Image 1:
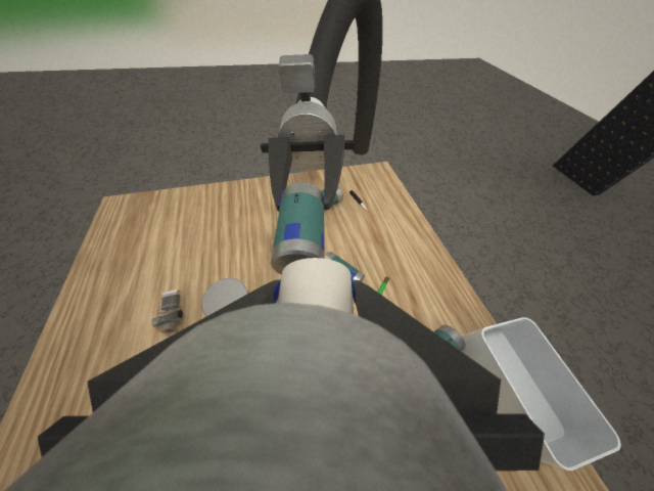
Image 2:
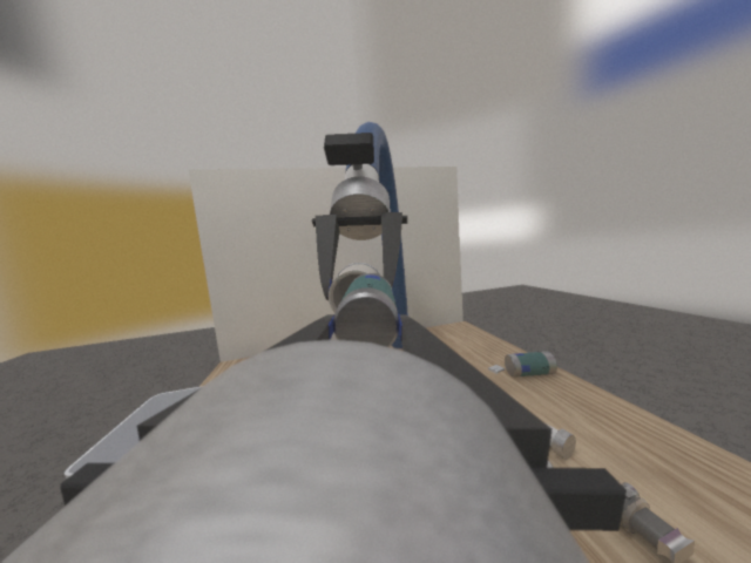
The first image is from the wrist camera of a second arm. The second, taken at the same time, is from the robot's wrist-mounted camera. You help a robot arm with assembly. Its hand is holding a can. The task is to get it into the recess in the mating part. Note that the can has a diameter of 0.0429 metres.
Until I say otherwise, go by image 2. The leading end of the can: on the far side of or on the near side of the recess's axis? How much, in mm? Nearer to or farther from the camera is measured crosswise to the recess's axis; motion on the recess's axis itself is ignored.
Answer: near side, 9 mm
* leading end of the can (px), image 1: (297, 267)
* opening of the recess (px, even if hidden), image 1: (316, 276)
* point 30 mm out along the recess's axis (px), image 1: (317, 246)
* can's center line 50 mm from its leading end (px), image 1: (301, 220)
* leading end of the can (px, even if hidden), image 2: (370, 294)
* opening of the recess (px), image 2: (355, 297)
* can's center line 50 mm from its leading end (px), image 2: (368, 310)
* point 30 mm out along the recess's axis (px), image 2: (352, 307)
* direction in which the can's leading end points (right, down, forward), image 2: [0.01, -0.16, 0.99]
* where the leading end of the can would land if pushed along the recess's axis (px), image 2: (370, 292)
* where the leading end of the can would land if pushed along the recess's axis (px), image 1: (296, 274)
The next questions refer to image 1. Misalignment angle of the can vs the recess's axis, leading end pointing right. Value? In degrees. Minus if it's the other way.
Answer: 1
